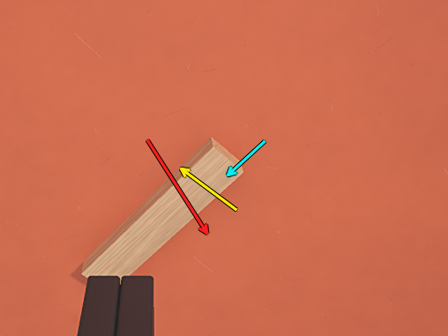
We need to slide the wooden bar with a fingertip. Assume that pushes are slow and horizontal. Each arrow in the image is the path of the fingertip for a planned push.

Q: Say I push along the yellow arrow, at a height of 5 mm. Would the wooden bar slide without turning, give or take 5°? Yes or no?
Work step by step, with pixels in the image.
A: The push goes from (235, 209) to (181, 168).
In the image, it goes mostly left.
The center of mass is at (157, 220).
The push's line passes above the center of mass.
Pushing left, above the center of mass, turns it counterclockwise.
Answer: No
